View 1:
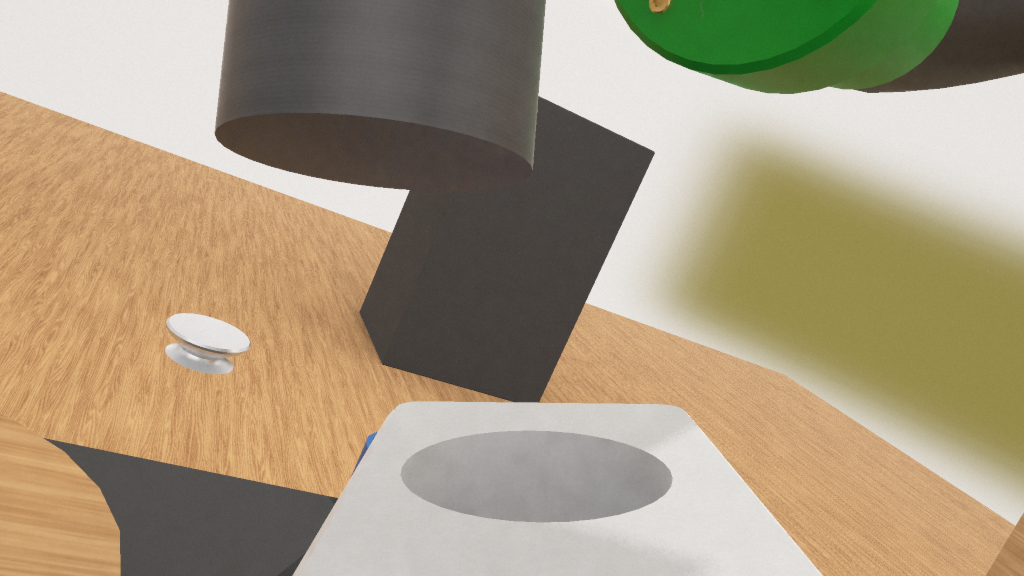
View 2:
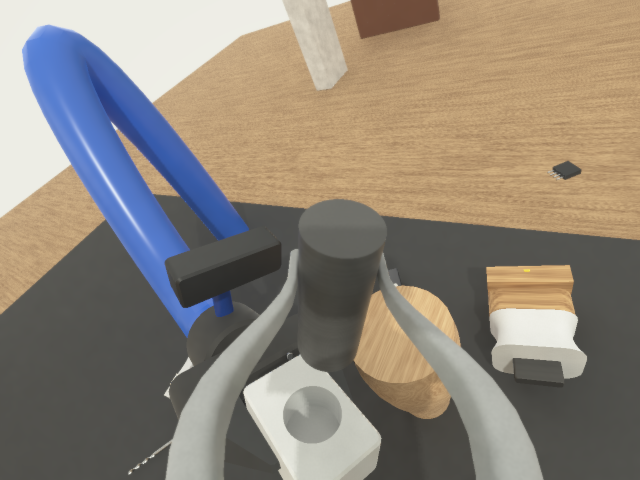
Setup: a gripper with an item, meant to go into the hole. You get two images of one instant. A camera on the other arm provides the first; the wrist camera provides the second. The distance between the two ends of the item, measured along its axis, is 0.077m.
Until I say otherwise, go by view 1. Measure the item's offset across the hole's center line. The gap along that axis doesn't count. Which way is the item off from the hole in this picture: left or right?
left
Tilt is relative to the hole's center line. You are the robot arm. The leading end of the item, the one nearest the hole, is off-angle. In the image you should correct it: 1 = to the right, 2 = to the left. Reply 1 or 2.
1
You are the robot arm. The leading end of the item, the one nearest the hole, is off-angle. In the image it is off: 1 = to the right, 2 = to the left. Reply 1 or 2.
2
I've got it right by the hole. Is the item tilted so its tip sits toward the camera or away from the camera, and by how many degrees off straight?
Tip toward the camera, 9.9°
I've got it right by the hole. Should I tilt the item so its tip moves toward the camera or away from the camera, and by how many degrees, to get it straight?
Tip away from the camera, 9.9°
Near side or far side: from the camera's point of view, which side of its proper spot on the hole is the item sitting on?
Near side
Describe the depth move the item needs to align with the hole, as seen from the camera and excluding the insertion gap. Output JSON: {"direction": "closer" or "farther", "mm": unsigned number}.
{"direction": "farther", "mm": 7.7}
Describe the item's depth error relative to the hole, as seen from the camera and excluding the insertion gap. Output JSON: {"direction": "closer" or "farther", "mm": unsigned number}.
{"direction": "closer", "mm": 7.7}
